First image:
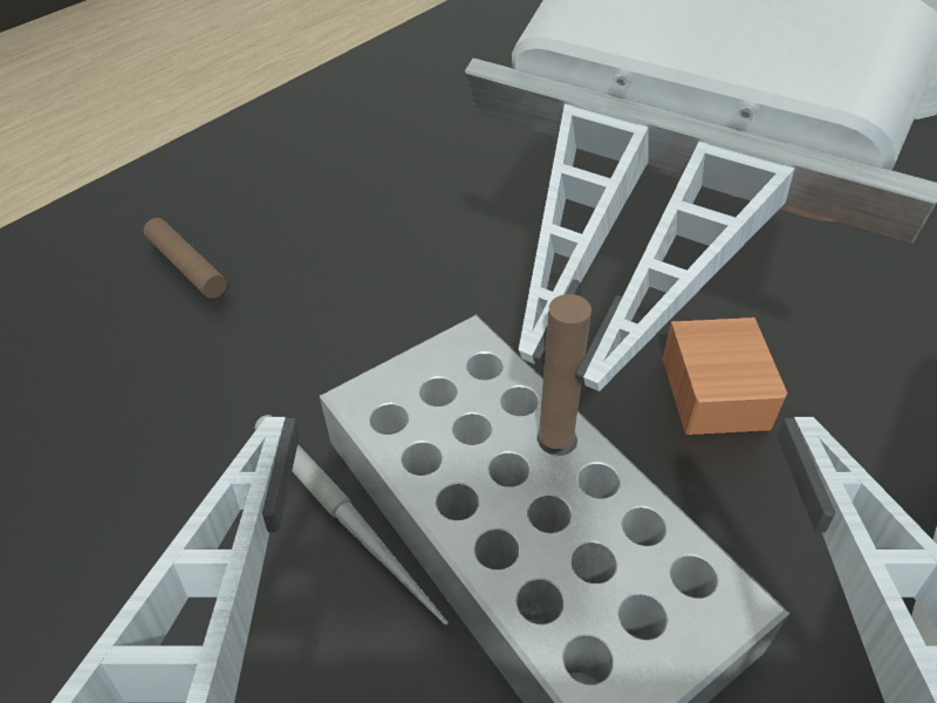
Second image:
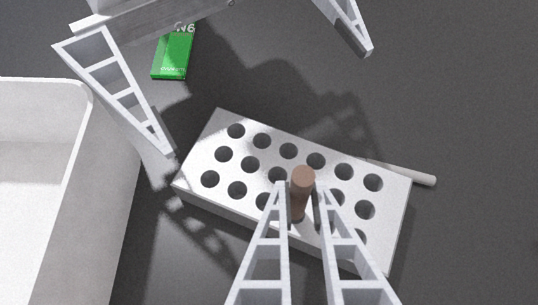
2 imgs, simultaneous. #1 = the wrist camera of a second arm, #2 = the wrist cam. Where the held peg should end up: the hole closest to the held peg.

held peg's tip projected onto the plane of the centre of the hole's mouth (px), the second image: (294, 212)
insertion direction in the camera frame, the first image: [0.02, 0.68, 0.73]
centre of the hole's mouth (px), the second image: (294, 213)
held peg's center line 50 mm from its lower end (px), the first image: (569, 308)
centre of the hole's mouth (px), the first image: (557, 438)

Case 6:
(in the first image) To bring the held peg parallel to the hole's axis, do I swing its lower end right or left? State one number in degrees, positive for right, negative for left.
0
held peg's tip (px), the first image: (556, 434)
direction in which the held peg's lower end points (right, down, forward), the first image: [0.02, 0.68, 0.73]
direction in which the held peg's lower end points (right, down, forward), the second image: [0.00, 0.45, 0.89]
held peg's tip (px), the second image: (295, 211)
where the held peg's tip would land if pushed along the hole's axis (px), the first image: (555, 440)
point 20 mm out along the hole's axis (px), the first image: (562, 394)
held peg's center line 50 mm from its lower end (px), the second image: (303, 175)
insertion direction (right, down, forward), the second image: [0.00, 0.45, 0.89]
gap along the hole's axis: 2.6 mm
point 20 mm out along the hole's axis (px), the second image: (297, 202)

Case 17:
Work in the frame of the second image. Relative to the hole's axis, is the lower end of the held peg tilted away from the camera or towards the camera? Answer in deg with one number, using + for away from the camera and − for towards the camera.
0
